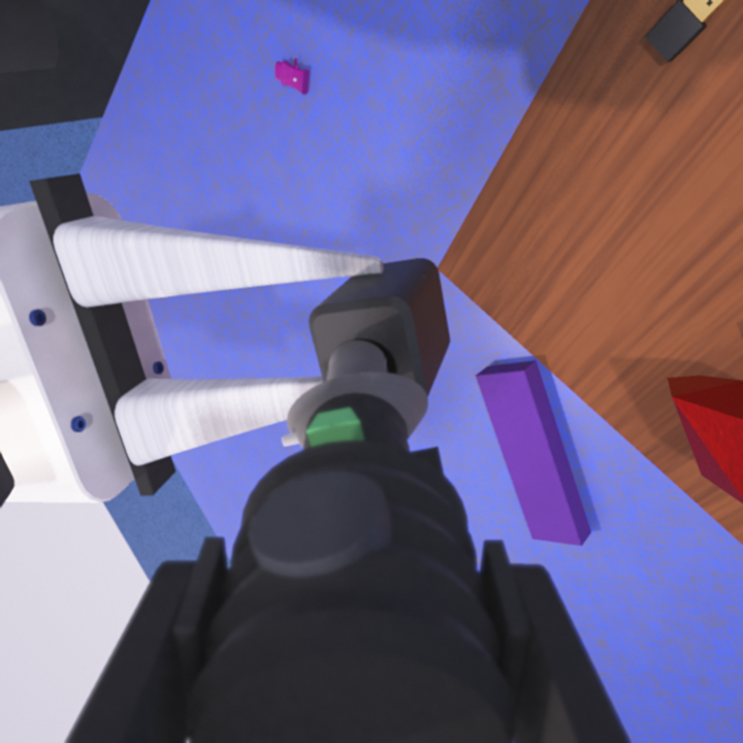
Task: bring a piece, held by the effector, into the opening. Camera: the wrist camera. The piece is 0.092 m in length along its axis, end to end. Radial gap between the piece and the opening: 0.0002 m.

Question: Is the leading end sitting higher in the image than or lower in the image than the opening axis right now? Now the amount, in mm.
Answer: higher, 1.2 mm

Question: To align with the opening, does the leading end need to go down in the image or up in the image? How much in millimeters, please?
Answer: down, 1.2 mm

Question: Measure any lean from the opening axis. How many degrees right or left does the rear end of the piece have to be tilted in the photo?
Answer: 16° left.

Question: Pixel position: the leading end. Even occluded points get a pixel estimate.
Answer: (357, 366)

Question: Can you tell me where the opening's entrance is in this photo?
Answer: (366, 368)

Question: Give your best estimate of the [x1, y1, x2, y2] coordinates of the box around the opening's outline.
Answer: [339, 340, 395, 394]

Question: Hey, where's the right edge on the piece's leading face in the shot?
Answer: (385, 366)

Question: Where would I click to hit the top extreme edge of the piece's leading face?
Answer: (357, 340)

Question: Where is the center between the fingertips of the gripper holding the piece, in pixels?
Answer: (354, 585)

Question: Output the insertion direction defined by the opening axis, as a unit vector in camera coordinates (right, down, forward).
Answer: [0.26, -0.40, 0.88]

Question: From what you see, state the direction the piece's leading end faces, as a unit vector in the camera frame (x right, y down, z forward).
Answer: [-0.01, -0.42, 0.91]

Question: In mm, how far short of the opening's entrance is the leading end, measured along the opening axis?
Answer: 2.0 mm

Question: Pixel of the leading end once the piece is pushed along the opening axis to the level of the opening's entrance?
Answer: (360, 363)
